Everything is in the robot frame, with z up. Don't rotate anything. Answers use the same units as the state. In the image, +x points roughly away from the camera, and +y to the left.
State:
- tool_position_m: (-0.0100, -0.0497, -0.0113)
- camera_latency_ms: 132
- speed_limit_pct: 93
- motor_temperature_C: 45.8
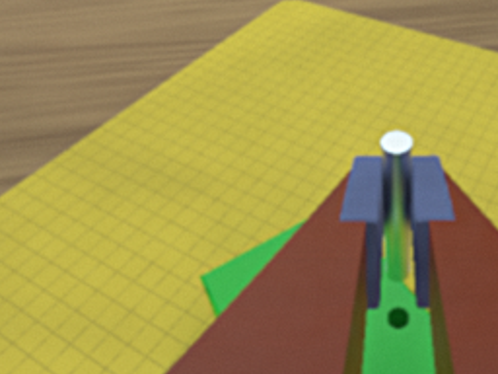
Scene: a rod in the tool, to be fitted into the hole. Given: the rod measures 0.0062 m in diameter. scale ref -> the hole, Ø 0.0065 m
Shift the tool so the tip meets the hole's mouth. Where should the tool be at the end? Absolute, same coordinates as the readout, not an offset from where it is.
(-0.0100, -0.0497, -0.0337)
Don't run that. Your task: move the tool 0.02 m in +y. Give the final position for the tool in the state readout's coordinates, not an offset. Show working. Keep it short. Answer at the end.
Now at (-0.0100, -0.0497, -0.0113)
Move by (0.0000, 0.0200, 0.0000)
x: -0.0100 + 0.0000 = -0.0100
y: -0.0497 + 0.0200 = -0.0297
z: -0.0113 + 0.0000 = -0.0113
Final answer: (-0.0100, -0.0297, -0.0113)
